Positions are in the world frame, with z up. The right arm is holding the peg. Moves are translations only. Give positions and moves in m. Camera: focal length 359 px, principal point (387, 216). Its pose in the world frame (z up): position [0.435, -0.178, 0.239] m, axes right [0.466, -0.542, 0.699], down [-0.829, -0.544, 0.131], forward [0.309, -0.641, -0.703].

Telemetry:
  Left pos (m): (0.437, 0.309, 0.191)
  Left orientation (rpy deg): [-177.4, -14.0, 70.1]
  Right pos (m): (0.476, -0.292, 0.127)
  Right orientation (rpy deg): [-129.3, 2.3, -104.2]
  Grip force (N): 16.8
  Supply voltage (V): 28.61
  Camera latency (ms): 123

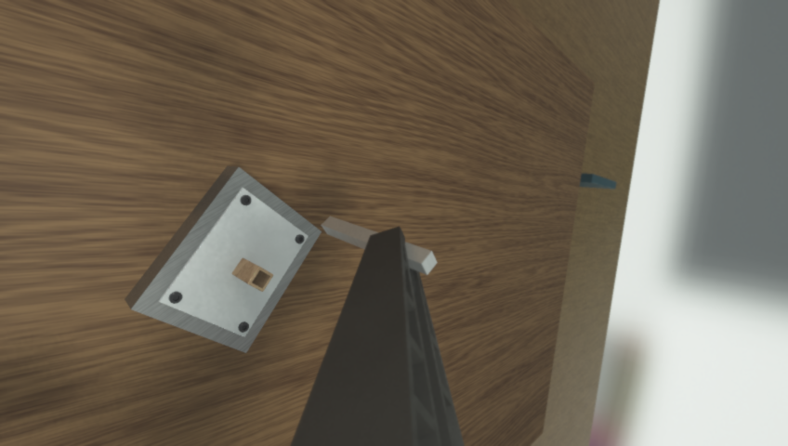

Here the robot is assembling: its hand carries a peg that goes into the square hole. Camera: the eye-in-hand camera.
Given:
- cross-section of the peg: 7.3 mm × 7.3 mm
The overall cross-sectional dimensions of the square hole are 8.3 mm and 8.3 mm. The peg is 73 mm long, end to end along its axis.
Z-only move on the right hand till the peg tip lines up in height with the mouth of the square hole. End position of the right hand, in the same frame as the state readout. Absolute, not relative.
(0.476, -0.292, 0.095)
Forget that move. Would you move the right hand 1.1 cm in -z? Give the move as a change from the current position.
(0.000, 0.000, -0.011)
